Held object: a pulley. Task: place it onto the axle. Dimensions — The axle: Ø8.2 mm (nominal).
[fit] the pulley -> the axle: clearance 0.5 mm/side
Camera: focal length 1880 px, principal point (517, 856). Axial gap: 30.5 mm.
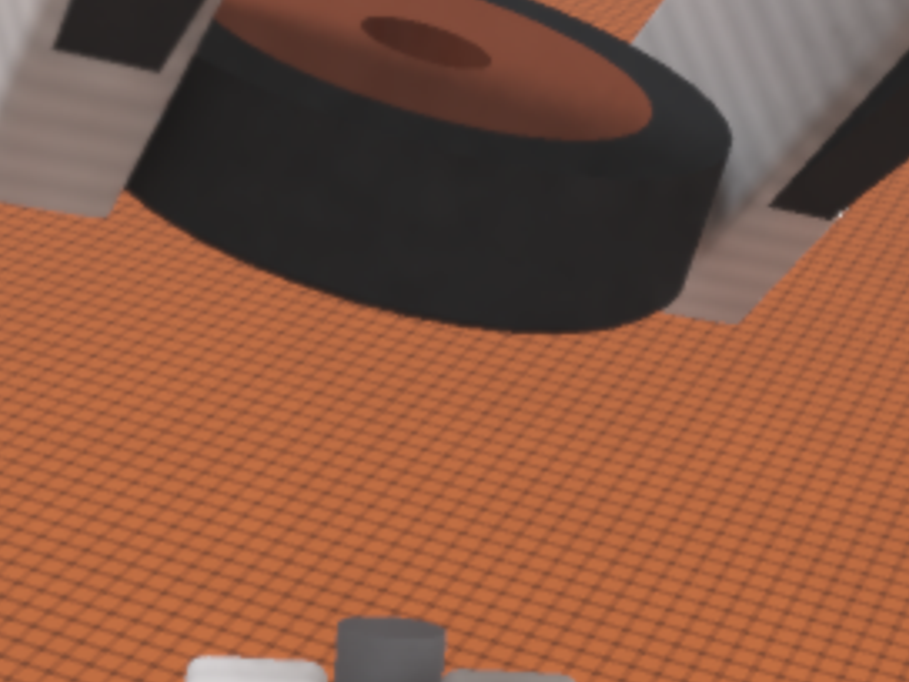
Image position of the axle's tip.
(392, 627)

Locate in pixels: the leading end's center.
(390, 196)

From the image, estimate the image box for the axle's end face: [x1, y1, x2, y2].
[337, 616, 446, 639]

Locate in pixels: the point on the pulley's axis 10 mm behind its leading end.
(423, 55)

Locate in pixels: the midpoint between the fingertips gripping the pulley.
(369, 161)

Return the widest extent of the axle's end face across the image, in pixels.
109 px

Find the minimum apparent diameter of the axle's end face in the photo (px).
21 px

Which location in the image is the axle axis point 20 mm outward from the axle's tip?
(411, 352)

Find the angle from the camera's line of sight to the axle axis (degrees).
79°

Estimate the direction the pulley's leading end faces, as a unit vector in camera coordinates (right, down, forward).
[-0.27, 0.76, 0.59]

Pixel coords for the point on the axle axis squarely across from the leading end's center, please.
(423, 198)

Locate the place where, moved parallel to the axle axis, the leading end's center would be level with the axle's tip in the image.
(362, 615)

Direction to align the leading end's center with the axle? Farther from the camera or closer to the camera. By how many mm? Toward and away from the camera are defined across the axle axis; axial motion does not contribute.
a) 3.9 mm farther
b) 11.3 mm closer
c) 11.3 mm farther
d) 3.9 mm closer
d

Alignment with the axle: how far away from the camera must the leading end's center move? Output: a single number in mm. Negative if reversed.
-3.9

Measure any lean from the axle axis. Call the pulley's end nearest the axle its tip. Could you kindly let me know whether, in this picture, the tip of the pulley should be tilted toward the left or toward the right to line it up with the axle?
The tip should be tilted toward the right.

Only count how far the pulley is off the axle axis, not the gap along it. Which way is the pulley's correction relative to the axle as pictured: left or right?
Right

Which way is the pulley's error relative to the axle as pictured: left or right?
Left

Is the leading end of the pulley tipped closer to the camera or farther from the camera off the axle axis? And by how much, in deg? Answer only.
Farther, 20°

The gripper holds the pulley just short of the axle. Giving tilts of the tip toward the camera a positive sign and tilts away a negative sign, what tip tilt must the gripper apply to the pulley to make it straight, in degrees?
+20°
